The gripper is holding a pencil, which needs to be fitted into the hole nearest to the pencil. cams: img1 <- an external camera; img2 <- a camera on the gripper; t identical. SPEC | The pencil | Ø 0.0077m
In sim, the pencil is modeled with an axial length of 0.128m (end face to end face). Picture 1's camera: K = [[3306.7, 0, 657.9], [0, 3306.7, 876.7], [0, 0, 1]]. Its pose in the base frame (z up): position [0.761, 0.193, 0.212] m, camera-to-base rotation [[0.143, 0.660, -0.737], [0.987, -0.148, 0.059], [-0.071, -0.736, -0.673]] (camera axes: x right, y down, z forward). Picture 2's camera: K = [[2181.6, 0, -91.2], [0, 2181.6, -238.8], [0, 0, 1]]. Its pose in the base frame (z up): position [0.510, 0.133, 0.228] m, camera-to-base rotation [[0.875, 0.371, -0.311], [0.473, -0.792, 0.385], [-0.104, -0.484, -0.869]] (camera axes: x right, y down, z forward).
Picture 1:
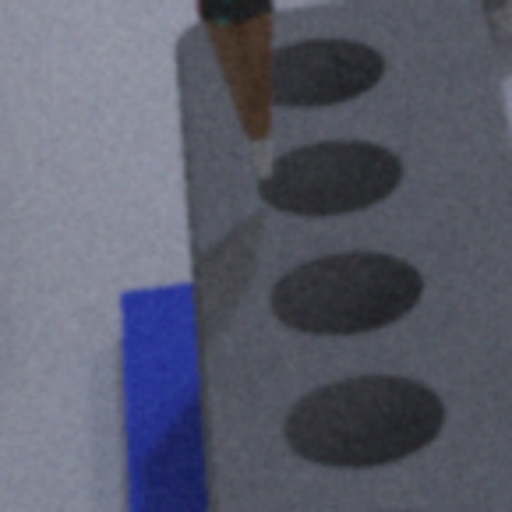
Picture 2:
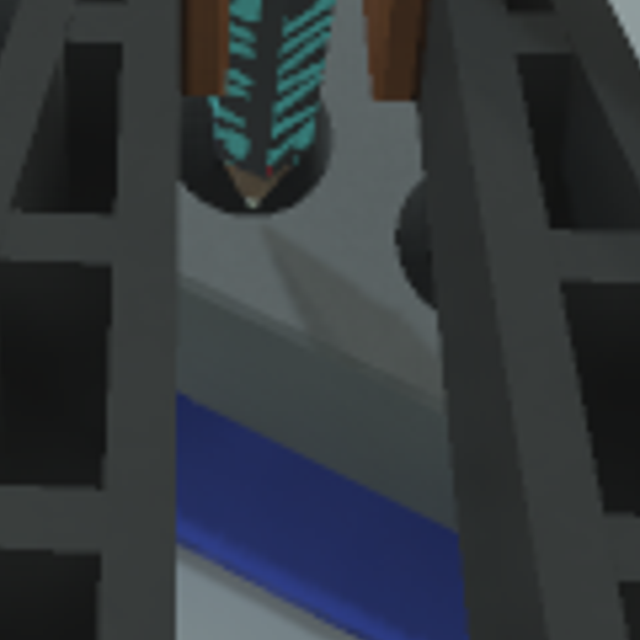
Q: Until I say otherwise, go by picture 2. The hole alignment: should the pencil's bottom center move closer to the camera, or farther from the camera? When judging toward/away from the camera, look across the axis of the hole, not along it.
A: Farther
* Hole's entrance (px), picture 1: (330, 177)
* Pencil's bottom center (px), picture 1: (265, 176)
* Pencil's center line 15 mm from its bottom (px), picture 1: (239, 26)
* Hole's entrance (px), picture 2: (248, 135)
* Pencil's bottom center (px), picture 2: (252, 202)
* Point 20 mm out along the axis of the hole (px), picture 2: (256, 43)
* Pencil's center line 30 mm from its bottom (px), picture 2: (266, 63)
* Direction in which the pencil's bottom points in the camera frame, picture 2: [0.10, 0.48, 0.87]
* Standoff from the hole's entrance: 2.6 mm
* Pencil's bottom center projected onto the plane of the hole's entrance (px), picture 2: (250, 212)
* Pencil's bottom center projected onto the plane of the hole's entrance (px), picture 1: (269, 201)
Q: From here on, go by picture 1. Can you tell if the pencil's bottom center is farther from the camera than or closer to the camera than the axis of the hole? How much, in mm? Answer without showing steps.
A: Closer, 2.7 mm
